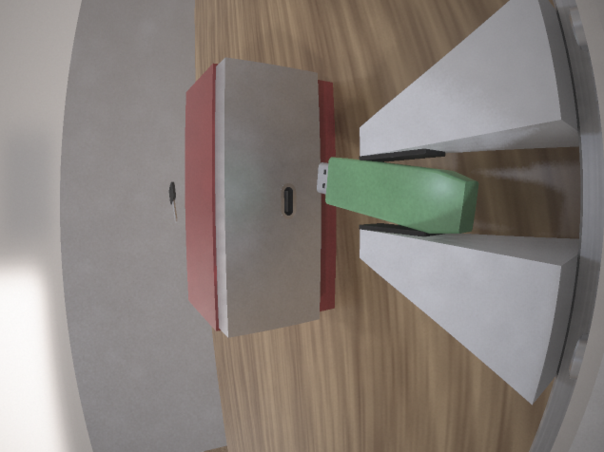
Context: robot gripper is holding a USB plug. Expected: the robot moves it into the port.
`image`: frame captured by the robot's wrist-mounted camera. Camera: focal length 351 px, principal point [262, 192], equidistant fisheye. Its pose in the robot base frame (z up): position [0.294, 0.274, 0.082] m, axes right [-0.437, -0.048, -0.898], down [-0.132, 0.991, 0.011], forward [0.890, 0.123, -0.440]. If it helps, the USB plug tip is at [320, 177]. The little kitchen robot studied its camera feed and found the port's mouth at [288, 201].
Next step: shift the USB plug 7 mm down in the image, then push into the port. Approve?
No. Tilt the USB plug's tail end 8° up in the image, pivoting on its tip. Then make that move, and guide it straight in.
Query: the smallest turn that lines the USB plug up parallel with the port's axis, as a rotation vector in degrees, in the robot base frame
[0, 1, 8]
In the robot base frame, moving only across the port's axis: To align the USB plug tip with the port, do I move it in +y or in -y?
+y
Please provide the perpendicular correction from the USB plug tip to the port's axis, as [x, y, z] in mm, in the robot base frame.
[-0.9, 6.8, -0.1]
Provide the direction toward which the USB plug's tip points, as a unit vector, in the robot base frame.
[1.00, -0.02, 0.02]
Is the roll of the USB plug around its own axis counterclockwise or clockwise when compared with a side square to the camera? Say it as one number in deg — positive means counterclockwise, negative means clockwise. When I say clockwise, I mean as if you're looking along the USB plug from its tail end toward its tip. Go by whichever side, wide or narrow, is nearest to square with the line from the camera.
+7
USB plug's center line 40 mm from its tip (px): [444, 202]
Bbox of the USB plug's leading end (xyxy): [316, 162, 325, 192]
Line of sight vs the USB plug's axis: 37°
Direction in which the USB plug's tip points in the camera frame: [-0.45, -0.15, 0.88]
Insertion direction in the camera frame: [-0.44, 0.00, 0.90]
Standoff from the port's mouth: 18 mm
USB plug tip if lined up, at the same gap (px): [321, 202]
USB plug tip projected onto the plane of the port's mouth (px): [288, 179]
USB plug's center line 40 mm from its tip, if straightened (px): [443, 170]
